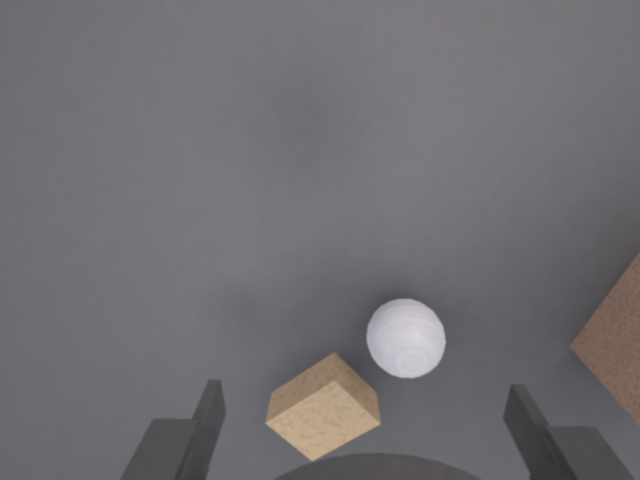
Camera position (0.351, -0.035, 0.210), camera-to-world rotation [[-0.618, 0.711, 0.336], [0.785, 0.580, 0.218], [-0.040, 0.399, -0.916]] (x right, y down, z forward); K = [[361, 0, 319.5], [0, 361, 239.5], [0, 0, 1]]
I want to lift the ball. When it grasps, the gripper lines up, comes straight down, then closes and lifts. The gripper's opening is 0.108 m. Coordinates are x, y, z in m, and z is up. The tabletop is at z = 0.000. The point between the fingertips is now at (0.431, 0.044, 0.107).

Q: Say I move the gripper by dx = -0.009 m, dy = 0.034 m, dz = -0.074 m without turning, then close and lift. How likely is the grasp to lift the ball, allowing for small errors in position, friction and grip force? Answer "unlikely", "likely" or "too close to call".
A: unlikely

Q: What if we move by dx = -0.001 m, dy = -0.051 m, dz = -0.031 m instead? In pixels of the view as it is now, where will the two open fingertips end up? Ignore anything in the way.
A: (146, 282) and (394, 283)
